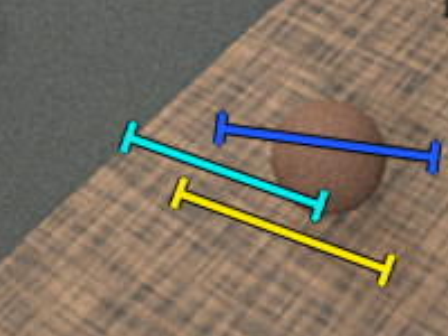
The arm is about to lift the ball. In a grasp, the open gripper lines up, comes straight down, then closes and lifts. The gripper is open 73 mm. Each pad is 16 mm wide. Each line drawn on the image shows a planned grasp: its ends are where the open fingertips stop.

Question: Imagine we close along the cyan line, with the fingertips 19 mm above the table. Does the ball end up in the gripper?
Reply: No
